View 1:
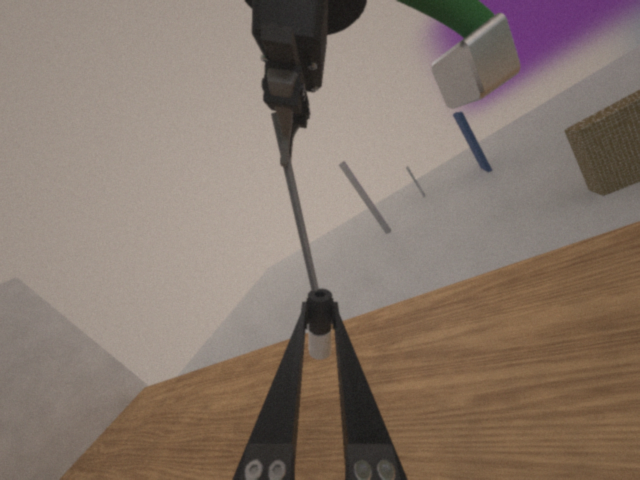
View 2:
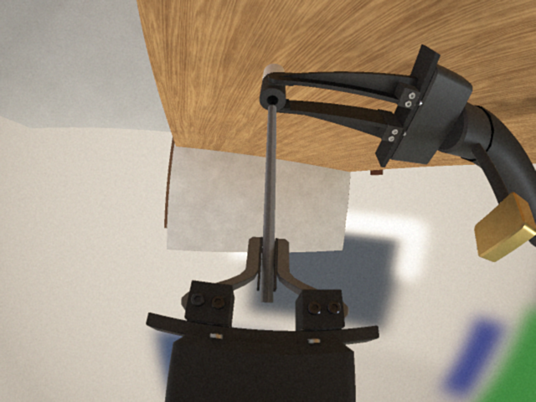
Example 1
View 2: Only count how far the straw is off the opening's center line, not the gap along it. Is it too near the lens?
No
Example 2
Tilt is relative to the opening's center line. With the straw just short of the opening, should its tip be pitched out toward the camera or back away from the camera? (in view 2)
Back away from the camera
